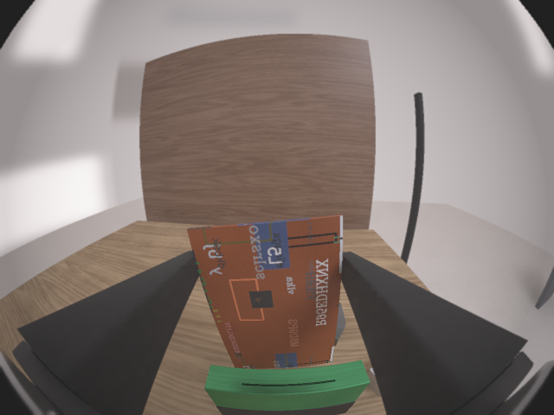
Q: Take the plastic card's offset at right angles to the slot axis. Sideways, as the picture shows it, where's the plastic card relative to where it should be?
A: Too far left
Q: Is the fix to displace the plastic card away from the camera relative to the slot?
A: No
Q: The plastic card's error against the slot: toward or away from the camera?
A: Away
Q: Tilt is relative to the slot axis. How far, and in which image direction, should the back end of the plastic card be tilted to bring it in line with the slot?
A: 6° to the right
